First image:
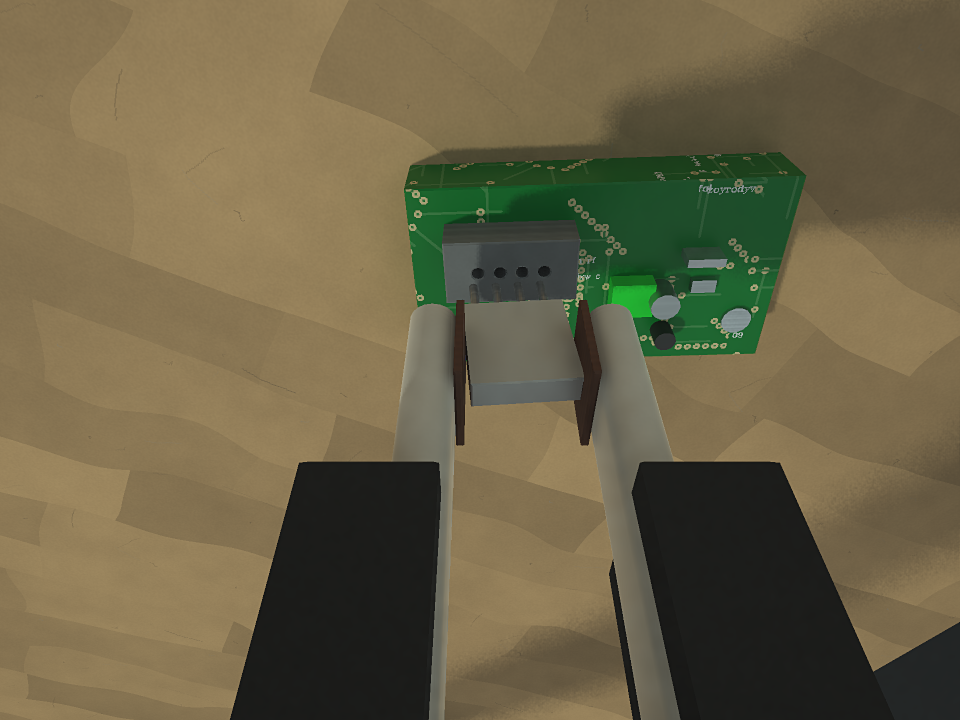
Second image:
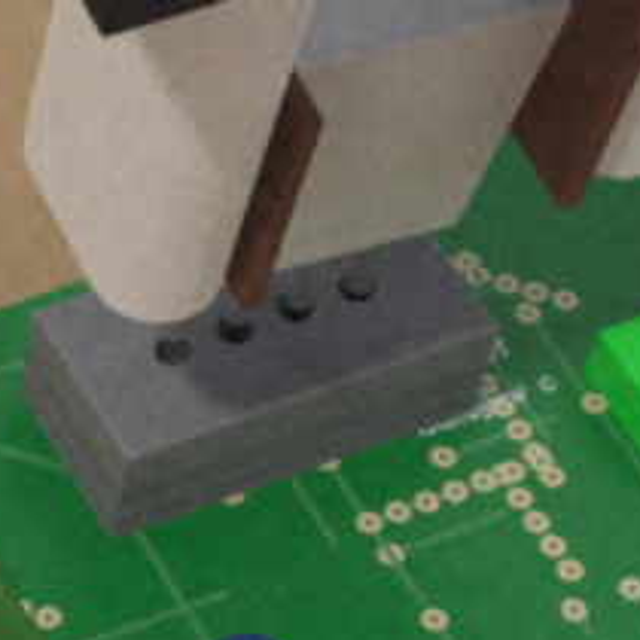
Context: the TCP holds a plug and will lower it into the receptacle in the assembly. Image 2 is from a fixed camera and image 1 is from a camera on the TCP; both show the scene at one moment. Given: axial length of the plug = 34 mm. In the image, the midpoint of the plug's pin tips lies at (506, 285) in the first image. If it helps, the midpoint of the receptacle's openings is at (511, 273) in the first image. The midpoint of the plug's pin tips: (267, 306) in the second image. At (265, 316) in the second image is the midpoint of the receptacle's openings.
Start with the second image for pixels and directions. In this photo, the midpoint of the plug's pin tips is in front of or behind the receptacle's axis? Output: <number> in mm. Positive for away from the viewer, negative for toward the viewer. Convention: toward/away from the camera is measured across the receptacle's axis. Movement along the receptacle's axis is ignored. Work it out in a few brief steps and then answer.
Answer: The second image: leading end at (267, 306), receptacle at (265, 316)
The first image: leading end at (506, 285), receptacle at (511, 273)
Let g be the gap along the axis, d the offset away from the second image's camera, and s the offset to the right in the second image
s ≈ 0.0 mm
In the second image it looks 0.7 mm out along the axis: 0.65 g + 0.76 d = 0.7
In the first image it looks 2.8 mm out along the axis: 0.49 g - 0.65 d + 0.58 s = 2.8
Solving: g = 3.2 mm, d = -1.9 mm
Final answer: -1.9
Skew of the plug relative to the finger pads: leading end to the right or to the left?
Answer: left
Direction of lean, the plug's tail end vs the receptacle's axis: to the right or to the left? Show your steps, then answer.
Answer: Leading end at (267, 306)
30 mm back along its center line: (392, 43)
If it were straight, that would be at (337, 22)
The difference has a component of 58.8 px to the right
At about 15.26 px/mm, that's 58.8 / 15.26 = 3.9 mm
Its tail end leans asin(3.9 / 30) = 7° that way, so its leading end points to the left
Final answer: right
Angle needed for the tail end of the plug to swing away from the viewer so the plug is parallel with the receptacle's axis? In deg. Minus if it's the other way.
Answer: +2
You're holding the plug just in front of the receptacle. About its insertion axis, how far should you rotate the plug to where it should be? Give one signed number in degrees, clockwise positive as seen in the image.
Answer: -2°
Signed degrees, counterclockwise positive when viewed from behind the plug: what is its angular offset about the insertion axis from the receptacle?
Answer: -2
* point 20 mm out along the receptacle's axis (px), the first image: (514, 321)
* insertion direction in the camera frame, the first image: [0.00, -0.61, 0.80]
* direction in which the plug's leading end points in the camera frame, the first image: [-0.08, -0.68, 0.73]
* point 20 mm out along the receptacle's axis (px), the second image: (309, 136)
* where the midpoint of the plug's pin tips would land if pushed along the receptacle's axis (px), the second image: (260, 334)
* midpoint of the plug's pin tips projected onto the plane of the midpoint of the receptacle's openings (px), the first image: (506, 278)
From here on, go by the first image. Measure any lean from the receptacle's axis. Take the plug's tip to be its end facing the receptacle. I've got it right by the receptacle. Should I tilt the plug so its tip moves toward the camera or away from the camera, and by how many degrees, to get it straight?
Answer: Tip away from the camera, 6°
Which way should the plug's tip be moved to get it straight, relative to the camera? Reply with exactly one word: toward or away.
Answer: away
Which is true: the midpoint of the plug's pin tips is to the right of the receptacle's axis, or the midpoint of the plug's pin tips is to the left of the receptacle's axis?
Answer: left
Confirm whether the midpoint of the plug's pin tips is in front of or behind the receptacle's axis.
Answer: behind
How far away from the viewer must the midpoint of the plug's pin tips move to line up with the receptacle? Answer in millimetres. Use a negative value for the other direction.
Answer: -1.3
